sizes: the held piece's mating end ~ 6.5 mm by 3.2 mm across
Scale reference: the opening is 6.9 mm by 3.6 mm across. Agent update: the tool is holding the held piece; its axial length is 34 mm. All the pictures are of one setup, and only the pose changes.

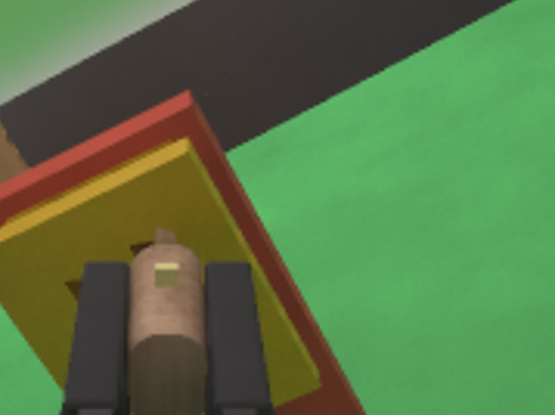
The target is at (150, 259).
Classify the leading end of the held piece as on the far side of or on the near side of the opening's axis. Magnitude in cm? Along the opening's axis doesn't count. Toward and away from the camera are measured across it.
0.2 cm to the near side

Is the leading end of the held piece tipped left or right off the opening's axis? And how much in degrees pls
0°

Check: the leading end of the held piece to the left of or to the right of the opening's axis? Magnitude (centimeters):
0.2 cm right

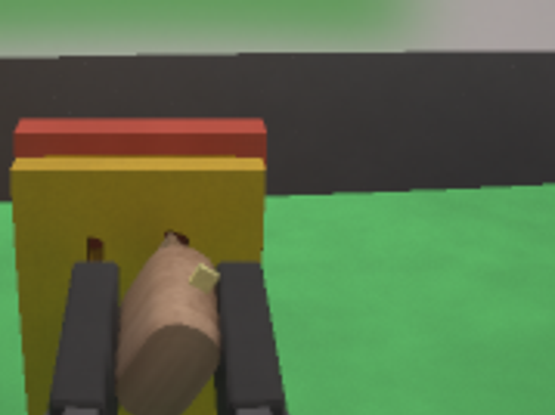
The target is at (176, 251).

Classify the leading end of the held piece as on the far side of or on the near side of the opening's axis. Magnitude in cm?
0.1 cm to the near side

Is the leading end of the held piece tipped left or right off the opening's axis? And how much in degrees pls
0°

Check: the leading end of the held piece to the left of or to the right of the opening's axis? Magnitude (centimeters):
0.1 cm left

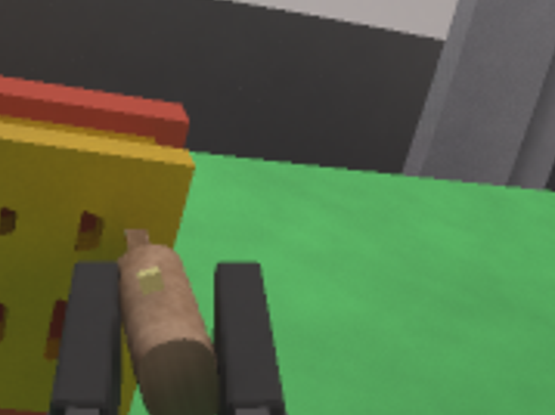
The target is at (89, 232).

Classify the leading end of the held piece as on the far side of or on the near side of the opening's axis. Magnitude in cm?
0.3 cm to the far side

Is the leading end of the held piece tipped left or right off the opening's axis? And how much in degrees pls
0°

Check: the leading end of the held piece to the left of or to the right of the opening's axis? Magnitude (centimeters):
0.6 cm right

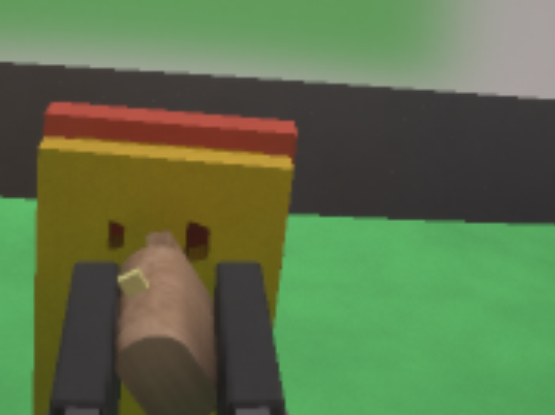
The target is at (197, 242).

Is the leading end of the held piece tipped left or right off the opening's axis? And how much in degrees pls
3° left

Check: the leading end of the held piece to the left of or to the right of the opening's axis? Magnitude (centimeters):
0.4 cm left

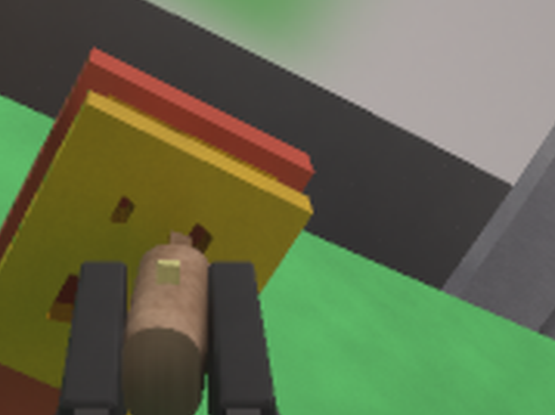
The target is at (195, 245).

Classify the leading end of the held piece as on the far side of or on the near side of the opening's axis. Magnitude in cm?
0.1 cm to the near side

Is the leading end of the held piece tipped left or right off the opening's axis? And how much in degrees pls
5° right

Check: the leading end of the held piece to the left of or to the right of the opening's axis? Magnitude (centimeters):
0.2 cm left

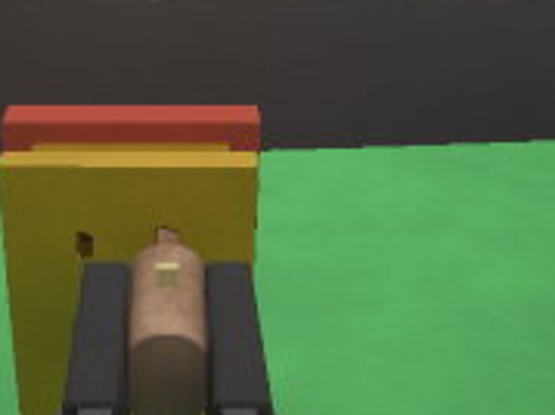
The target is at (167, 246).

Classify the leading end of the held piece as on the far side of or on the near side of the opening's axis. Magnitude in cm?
0.0 cm

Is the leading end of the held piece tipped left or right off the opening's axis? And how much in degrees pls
0°

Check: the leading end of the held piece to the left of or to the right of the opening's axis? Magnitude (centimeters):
0.0 cm

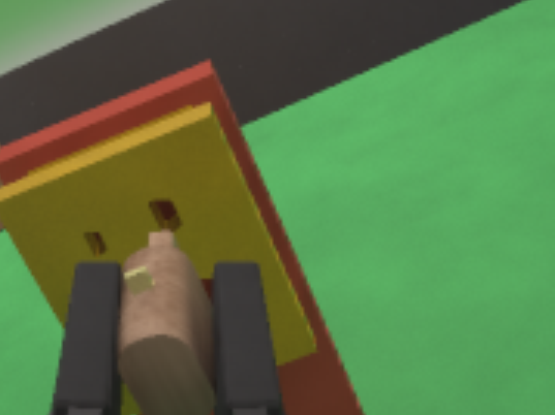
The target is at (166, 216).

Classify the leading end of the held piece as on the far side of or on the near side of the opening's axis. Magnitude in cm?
0.0 cm

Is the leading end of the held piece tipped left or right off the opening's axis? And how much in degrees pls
0°

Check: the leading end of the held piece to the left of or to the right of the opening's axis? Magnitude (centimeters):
0.0 cm

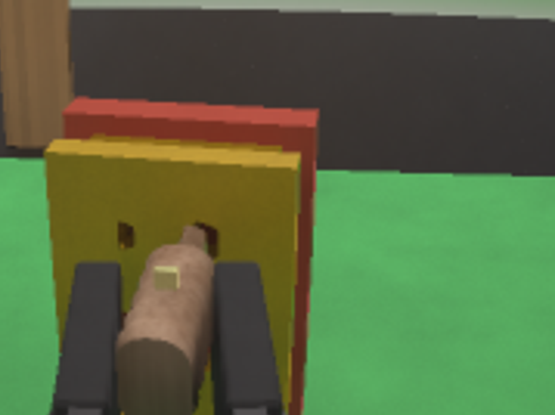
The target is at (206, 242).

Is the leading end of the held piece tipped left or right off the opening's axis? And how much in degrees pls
4° left

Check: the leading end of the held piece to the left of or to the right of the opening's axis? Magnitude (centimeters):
0.1 cm left
